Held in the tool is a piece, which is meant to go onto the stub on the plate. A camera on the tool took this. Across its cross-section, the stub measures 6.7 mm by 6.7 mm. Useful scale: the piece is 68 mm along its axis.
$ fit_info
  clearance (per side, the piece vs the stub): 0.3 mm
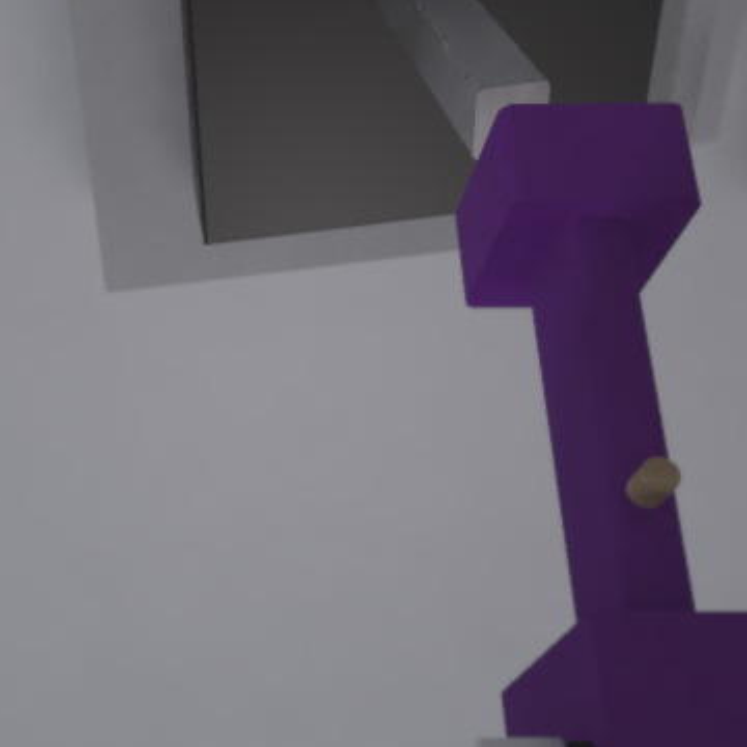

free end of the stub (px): [510, 121]
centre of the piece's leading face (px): [561, 162]
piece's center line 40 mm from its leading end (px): [632, 611]
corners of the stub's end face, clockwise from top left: [477, 89], [550, 80], [542, 151], [472, 160]
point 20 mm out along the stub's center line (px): [574, 208]
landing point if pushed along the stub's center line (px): [513, 100]

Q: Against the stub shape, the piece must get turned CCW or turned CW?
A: CCW

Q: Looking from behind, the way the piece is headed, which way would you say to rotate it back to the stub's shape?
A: Counterclockwise.

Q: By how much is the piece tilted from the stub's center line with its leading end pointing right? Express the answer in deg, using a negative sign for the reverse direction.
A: 0

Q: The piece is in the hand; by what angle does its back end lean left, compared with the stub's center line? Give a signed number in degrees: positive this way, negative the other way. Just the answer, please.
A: 0

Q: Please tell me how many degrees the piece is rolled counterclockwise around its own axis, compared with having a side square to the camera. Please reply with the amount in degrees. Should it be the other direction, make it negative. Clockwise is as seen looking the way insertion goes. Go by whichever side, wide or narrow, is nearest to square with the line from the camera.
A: -24

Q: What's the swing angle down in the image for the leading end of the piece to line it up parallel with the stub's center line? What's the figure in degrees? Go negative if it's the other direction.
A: 29

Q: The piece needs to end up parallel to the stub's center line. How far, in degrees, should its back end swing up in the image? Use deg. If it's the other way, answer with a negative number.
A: 29

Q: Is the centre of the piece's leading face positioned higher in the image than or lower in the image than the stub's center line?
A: higher

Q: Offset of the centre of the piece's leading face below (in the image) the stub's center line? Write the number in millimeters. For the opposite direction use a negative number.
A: -1.9
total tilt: 29 degrees
